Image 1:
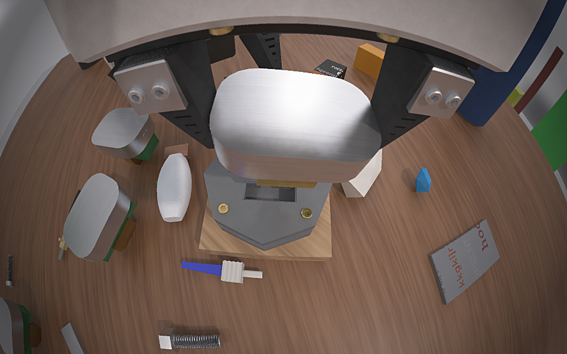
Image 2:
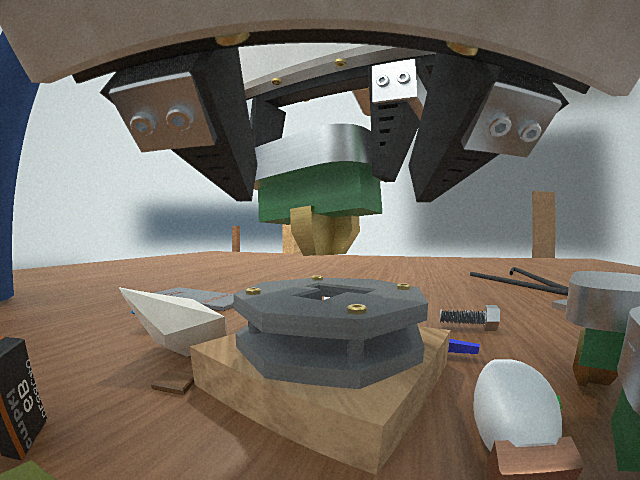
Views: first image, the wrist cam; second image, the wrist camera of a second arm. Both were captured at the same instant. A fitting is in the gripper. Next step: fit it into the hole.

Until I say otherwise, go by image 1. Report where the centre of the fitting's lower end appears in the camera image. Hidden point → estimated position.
(283, 171)
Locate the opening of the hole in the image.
(270, 177)
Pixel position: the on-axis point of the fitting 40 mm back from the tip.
(296, 118)
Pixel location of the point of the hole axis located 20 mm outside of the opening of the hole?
(270, 157)
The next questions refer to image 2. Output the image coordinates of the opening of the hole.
(328, 291)
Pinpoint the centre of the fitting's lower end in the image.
(320, 255)
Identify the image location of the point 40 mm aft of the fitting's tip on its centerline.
(316, 163)
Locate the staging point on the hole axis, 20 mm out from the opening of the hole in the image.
(328, 241)
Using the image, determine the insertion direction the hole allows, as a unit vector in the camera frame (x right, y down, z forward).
[0.00, 1.00, 0.04]
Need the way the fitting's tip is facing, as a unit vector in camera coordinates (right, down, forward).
[0.05, 1.00, -0.05]
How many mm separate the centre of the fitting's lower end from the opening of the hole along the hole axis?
14.0 mm
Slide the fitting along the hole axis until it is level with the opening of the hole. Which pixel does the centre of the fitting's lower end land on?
(320, 287)
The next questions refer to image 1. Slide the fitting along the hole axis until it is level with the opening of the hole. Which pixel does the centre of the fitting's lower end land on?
(282, 184)
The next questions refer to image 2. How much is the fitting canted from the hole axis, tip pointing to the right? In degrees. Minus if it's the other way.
3
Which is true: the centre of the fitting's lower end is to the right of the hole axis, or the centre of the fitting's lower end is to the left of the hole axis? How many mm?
Left, 3.3 mm
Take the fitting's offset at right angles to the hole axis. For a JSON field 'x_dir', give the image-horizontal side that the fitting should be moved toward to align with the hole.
right
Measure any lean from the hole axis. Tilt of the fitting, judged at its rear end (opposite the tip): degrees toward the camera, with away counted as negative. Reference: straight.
-5°
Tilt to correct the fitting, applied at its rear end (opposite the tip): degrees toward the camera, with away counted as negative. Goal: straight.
5°
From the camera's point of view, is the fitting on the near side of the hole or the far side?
The far side.
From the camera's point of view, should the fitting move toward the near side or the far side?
Toward the near side.
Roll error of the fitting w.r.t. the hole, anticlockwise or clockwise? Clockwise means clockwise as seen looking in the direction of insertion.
Anticlockwise
